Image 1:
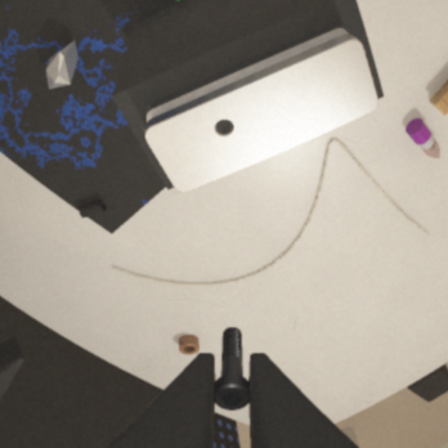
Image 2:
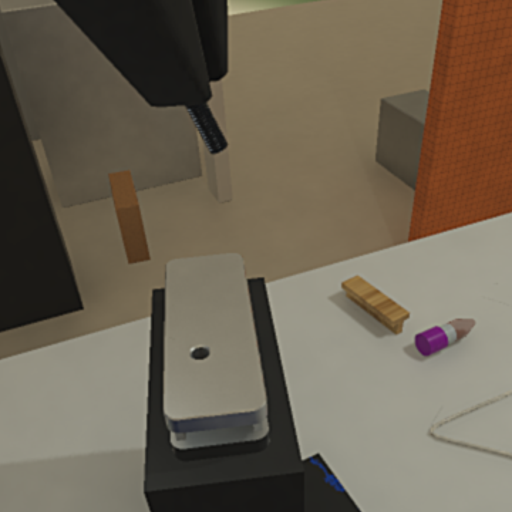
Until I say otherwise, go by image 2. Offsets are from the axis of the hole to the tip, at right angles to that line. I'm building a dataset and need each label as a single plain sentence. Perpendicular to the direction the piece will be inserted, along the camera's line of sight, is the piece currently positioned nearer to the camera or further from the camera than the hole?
It is positioned nearer to the camera.
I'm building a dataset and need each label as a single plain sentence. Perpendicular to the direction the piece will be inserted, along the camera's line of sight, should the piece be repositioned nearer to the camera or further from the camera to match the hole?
It should be repositioned further from the camera.
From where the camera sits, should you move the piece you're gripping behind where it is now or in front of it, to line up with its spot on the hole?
Behind
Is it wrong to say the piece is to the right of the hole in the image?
No
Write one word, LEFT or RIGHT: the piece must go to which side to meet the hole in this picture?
LEFT
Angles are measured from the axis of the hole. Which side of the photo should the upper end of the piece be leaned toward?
The right.
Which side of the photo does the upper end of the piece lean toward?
The left.
